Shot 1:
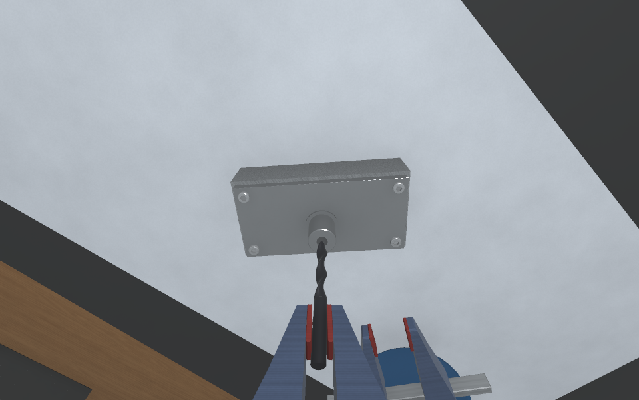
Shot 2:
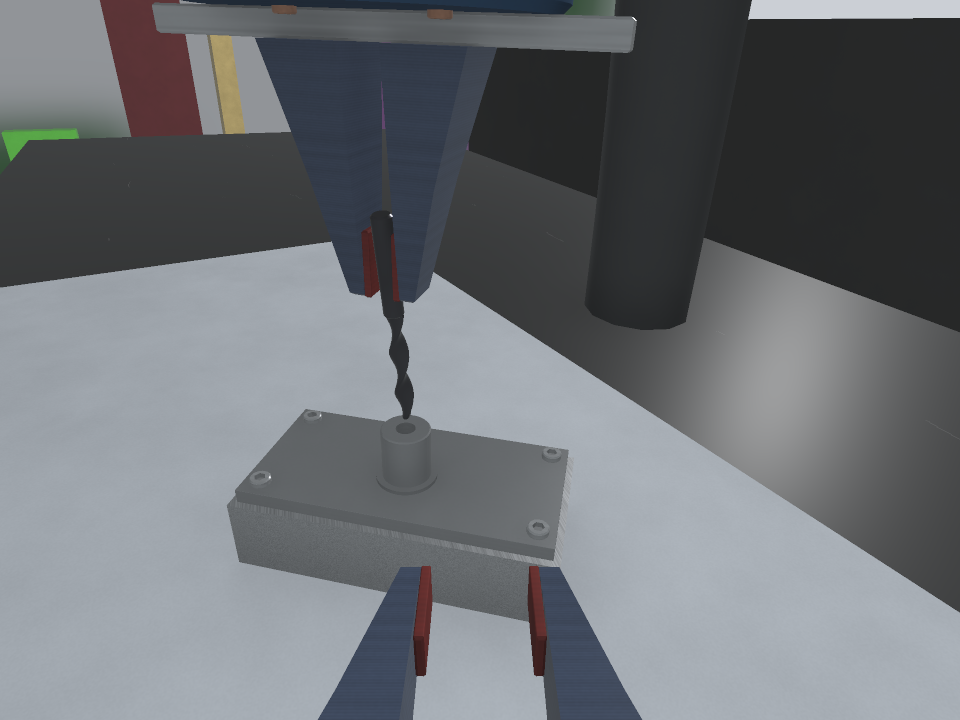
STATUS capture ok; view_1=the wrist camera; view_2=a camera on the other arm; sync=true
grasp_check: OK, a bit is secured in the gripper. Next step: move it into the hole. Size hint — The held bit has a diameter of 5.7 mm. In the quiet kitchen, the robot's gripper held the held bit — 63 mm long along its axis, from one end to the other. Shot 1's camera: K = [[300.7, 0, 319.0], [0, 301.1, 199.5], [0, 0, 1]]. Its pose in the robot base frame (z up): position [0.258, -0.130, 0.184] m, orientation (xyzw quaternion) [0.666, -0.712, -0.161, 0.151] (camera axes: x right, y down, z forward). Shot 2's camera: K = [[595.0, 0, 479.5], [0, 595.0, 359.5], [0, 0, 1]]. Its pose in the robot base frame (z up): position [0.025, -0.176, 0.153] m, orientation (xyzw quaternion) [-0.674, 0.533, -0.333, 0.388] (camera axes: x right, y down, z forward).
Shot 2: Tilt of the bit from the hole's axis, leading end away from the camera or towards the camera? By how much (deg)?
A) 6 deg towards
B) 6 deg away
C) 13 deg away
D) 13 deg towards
B

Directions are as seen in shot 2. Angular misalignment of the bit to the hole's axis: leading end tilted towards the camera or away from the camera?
away
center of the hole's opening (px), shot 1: [322, 241]
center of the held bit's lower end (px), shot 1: [322, 245]
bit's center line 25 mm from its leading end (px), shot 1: [321, 281]
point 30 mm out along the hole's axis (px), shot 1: [322, 278]
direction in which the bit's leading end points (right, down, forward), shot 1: [0.03, -0.54, 0.84]
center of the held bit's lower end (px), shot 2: [406, 413]
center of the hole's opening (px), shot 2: [405, 428]
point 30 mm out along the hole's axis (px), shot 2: [403, 340]
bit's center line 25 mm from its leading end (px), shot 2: [398, 345]
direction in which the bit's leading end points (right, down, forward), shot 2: [0.03, 0.82, 0.57]
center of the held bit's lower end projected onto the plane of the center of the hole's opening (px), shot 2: [407, 426]
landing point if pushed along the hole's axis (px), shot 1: [322, 240]

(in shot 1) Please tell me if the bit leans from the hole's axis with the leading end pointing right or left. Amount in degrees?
2 deg right

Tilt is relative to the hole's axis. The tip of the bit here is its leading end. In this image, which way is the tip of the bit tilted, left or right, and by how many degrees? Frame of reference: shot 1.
Right, 2 degrees

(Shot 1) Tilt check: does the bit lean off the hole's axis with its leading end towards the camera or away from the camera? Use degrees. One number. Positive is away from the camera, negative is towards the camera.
-7
